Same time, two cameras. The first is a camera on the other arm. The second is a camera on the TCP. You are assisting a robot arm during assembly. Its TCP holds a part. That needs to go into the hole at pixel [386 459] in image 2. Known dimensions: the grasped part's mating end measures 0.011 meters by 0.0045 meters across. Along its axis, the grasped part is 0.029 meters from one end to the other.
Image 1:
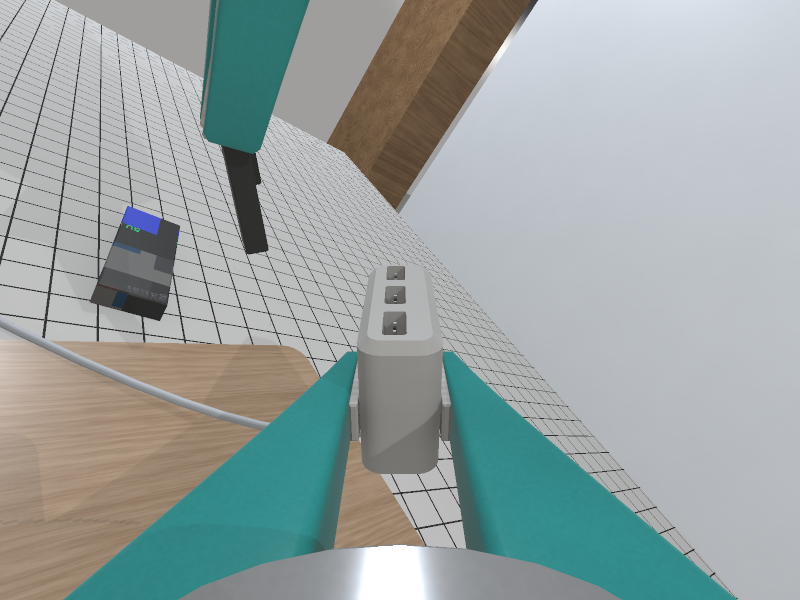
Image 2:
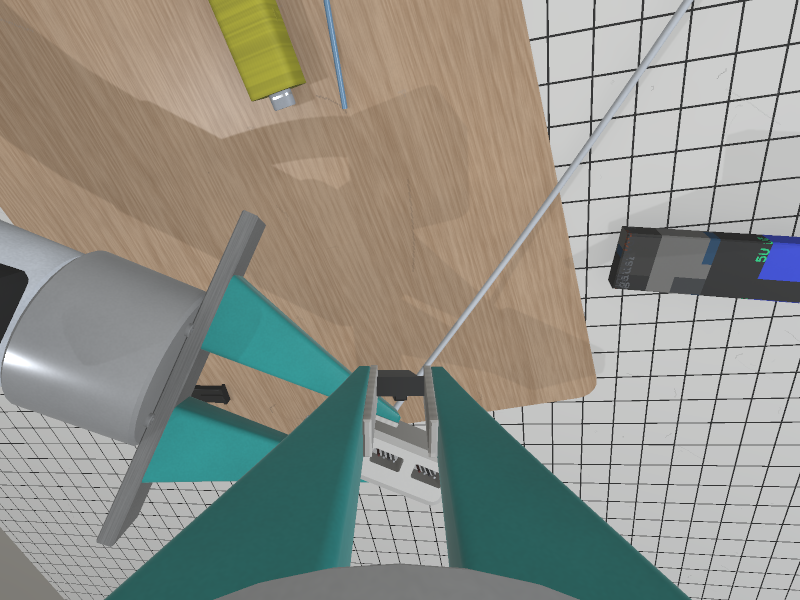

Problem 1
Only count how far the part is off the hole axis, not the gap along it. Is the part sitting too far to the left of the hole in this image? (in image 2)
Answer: No

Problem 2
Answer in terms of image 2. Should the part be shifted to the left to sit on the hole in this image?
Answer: Yes

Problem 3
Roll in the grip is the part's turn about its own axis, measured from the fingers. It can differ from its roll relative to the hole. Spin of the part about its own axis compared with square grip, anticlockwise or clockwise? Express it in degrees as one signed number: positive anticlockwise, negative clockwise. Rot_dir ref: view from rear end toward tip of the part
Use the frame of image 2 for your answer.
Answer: 0

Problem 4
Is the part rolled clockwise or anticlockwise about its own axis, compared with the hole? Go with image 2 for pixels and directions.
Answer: Anticlockwise

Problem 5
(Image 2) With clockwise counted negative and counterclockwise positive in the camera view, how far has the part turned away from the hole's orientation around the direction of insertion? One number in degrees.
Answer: +22°

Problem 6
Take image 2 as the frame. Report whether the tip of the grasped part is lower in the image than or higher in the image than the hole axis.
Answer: Higher

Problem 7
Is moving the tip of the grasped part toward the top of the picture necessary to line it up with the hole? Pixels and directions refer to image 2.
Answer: No

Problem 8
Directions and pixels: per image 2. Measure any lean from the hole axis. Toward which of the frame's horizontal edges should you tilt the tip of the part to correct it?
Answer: Toward the top edge

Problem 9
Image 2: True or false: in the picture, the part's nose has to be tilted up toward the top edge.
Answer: True

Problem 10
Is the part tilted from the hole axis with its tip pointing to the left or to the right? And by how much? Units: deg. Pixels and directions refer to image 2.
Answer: 0 degrees
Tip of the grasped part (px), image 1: (255, 246)
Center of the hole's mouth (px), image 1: (395, 294)
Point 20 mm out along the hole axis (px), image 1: (394, 216)
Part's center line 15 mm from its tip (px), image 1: (240, 175)
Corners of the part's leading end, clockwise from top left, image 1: (242, 241), (262, 237), (269, 251), (247, 255)
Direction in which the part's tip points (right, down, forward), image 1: [0.07, 0.90, 0.42]
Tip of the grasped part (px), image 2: (393, 377)
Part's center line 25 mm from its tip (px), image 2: (399, 385)
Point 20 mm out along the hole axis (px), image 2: (390, 481)
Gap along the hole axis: 16 mm
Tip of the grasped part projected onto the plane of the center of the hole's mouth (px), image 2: (390, 369)
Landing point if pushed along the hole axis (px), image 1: (264, 313)
